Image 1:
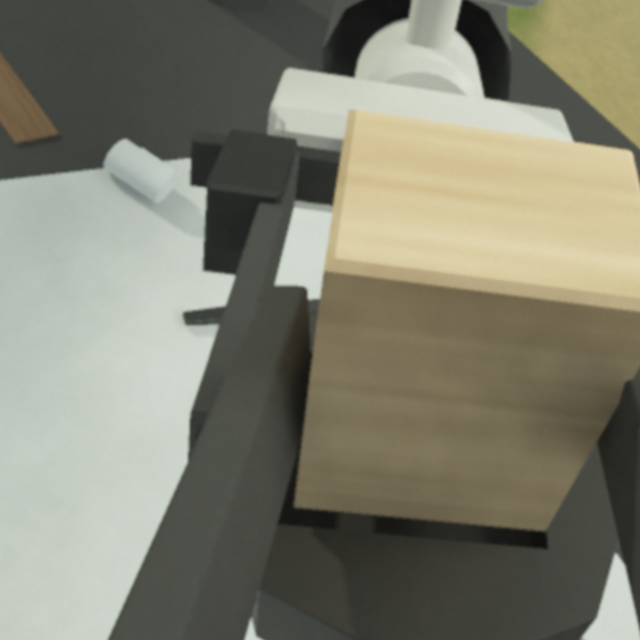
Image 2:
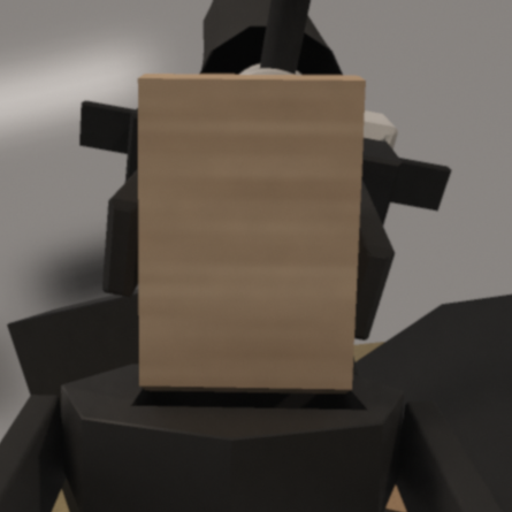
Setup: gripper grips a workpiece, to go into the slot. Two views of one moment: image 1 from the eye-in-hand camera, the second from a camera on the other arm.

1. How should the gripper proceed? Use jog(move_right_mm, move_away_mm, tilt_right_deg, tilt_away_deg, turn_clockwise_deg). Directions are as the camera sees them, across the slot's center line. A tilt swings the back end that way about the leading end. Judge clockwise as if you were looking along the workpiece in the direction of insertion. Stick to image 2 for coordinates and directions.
jog(0.6, -0.4, 0, 0, 0)
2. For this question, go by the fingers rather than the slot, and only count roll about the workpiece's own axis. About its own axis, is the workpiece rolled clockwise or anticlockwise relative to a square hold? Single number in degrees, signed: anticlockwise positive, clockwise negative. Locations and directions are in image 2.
0.8
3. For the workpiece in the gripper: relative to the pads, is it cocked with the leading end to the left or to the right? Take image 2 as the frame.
right
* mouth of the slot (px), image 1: [417, 443]
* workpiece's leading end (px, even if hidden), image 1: [423, 440]
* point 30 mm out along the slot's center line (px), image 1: [456, 313]
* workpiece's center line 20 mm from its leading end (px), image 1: [449, 357]
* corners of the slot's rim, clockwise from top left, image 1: [302, 351], [535, 378], [548, 549], [274, 524]
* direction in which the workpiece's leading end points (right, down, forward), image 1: [-0.18, 0.71, 0.68]
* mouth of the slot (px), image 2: [247, 388]
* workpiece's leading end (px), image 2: [243, 378]
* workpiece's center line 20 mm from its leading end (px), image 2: [245, 265]
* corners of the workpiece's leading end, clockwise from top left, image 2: [161, 365], [323, 368], [344, 393], [145, 390]
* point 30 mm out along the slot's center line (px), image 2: [250, 217]
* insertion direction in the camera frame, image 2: [-0.01, 0.99, 0.15]
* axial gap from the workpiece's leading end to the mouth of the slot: 0.18 cm
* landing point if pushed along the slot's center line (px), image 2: [243, 388]
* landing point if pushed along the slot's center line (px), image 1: [421, 446]
